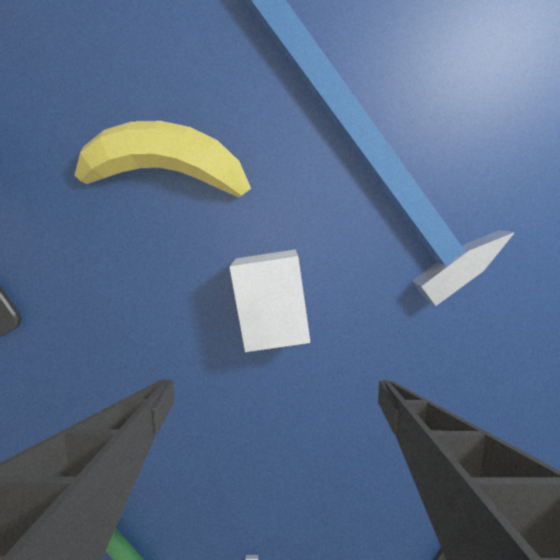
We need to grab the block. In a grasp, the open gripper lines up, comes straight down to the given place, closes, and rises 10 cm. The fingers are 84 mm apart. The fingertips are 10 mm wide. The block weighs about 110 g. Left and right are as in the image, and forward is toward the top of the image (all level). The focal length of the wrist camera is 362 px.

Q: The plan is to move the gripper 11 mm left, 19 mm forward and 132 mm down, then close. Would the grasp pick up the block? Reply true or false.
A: true

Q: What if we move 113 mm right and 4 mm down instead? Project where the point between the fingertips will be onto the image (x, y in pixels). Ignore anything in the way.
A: (544, 385)

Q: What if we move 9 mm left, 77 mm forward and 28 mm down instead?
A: (256, 200)

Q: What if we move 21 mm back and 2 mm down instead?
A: (276, 432)

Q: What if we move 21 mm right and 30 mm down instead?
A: (318, 360)

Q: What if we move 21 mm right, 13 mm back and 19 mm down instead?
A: (321, 395)

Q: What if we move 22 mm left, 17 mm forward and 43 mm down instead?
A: (233, 318)

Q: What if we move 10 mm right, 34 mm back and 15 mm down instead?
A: (297, 441)

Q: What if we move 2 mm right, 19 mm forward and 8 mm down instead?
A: (281, 341)
